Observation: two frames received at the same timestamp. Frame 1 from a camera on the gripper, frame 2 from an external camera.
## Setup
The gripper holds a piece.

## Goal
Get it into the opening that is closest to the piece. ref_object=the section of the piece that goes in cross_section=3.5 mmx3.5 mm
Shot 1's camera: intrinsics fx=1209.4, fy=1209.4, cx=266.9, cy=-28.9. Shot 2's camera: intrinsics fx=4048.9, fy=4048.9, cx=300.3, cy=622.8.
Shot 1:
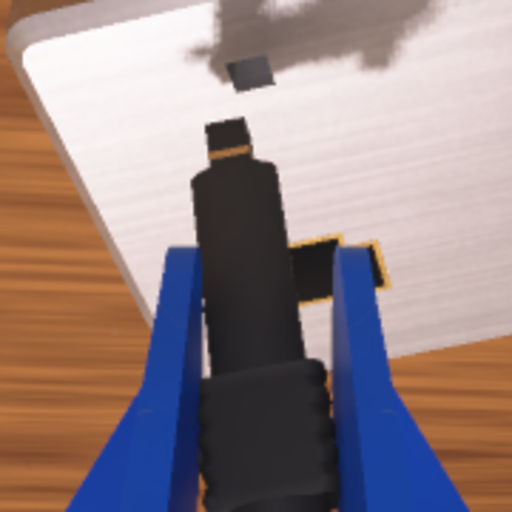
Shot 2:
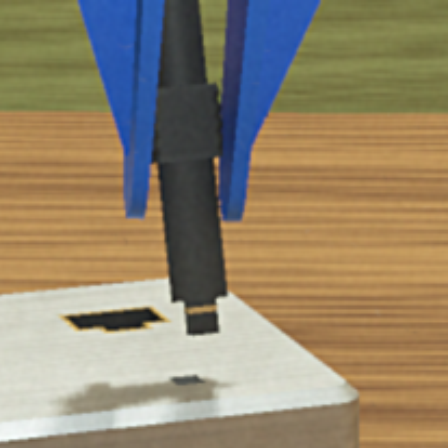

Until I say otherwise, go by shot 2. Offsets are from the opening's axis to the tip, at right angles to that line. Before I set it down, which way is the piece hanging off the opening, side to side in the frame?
Right
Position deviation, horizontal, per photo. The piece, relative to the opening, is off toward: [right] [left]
Right
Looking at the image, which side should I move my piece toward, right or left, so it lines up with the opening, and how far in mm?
Left, 2 mm
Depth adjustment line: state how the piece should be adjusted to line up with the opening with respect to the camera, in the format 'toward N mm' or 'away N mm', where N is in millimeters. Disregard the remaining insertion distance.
toward 1 mm
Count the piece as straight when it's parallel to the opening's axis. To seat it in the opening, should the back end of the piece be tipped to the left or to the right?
right
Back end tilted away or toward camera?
away
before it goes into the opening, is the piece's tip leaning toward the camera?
yes
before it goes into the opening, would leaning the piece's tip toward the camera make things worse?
yes
